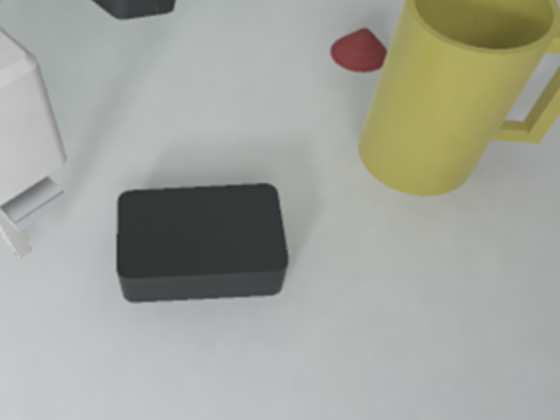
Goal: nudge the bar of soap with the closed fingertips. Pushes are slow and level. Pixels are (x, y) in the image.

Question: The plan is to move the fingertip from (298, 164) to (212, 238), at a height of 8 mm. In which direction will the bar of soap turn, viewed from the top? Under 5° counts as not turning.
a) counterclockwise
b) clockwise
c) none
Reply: b
